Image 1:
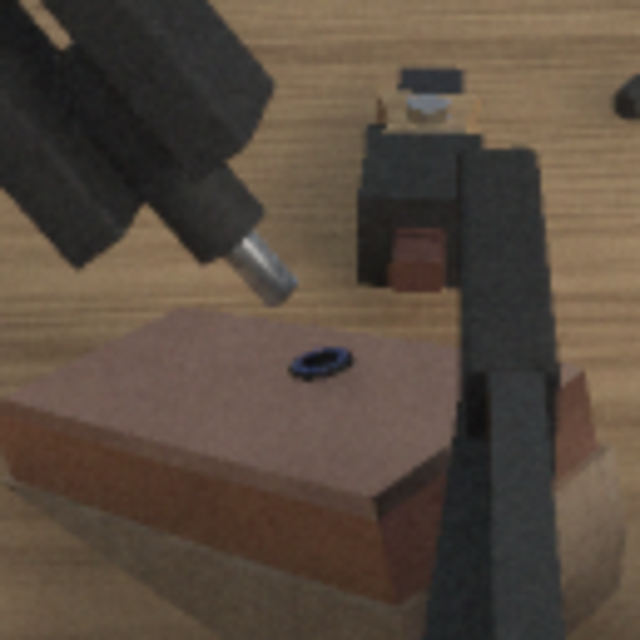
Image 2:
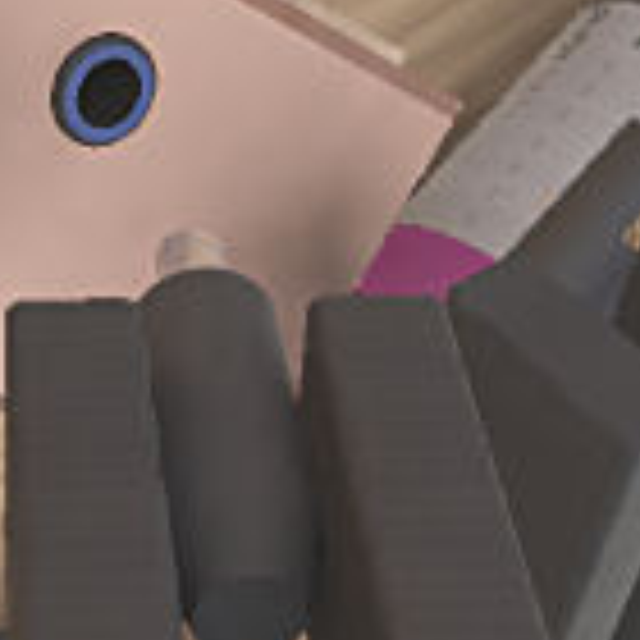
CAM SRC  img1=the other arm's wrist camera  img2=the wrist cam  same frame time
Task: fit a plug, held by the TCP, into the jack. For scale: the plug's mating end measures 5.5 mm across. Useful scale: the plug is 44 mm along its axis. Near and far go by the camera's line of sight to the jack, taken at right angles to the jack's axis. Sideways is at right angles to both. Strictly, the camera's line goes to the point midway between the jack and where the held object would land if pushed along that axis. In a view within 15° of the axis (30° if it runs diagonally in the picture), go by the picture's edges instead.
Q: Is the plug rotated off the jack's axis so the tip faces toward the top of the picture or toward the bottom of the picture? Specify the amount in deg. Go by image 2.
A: up, 22 deg
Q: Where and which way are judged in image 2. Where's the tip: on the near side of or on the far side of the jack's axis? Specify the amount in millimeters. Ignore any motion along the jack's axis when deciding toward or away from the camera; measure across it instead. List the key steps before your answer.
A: Image 2: tip at (188, 253), jack at (108, 93)
Image 1: tip at (285, 296), jack at (320, 359)
Let g be the gap along the axis, d the offset away from image 2's camera, and s the offset downward in image 2
s ≈ 6.8 mm
In image 2 it looks 12.0 mm out along the axis: 0.58 g + 0.81 d - 0.02 s = 12.0
In image 1 it looks 9.3 mm out along the axis: 0.93 g - 0.3 d - 0.2 s = 9.3
Solving: g = 13.2 mm, d = 5.5 mm
Final answer: far side, 5.5 mm
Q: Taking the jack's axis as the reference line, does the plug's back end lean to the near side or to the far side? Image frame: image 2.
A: near side
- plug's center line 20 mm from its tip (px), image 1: (188, 185)
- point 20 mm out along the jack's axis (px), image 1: (288, 227)
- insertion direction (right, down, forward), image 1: [0.19, 0.93, 0.30]
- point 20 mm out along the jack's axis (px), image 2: (240, 178)
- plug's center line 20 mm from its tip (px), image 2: (213, 402)
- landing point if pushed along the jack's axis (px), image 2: (106, 194)
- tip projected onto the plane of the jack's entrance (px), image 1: (306, 385)
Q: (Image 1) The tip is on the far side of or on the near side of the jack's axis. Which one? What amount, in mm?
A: near side, 8.4 mm
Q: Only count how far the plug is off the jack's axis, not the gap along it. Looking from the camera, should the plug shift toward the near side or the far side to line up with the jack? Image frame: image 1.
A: Far side
